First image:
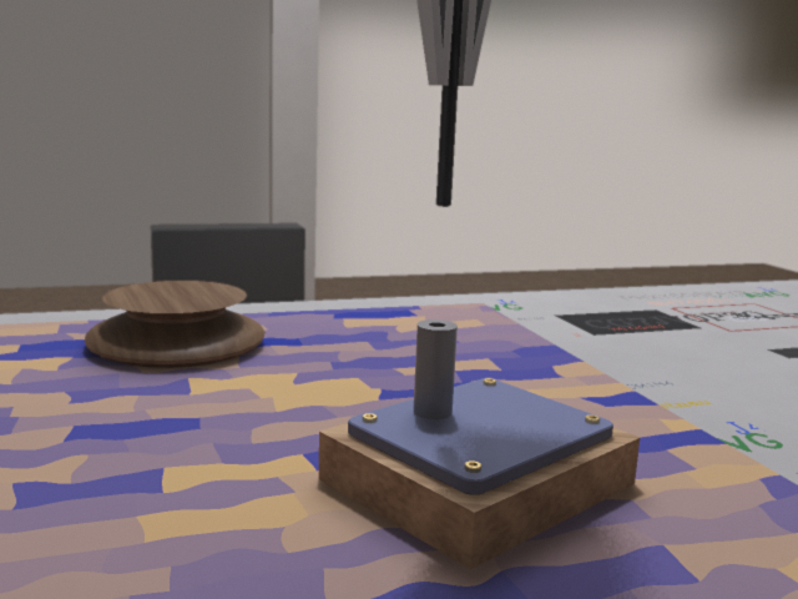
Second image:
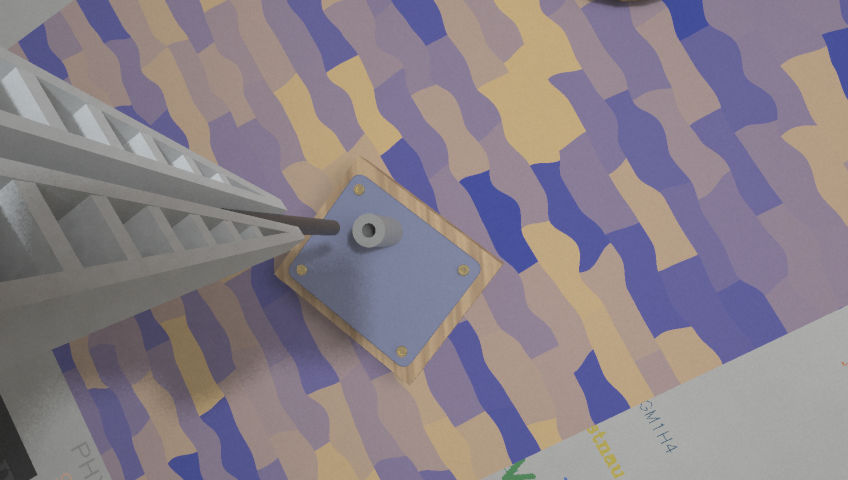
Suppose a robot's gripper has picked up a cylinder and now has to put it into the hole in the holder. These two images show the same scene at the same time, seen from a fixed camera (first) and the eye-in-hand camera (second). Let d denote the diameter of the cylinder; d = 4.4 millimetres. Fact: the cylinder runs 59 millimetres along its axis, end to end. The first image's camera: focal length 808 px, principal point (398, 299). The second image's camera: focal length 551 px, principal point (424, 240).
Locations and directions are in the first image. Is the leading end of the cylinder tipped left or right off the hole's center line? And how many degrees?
0°

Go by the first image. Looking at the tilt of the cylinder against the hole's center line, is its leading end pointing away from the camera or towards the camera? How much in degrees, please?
0°
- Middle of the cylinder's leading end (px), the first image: (443, 206)
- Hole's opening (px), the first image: (437, 324)
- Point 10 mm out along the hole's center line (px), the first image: (439, 291)
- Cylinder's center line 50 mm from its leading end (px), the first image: (453, 18)
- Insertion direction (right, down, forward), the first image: [-0.04, 0.97, 0.24]
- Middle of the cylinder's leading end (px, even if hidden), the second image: (333, 227)
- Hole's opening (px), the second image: (368, 230)
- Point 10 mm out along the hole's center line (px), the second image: (359, 229)
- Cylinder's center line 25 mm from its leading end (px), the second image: (297, 225)
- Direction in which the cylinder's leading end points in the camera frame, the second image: [0.18, 0.00, 0.98]
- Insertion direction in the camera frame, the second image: [0.19, 0.00, 0.98]
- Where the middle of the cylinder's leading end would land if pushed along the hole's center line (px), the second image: (368, 230)
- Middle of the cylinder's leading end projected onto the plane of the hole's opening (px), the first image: (437, 324)
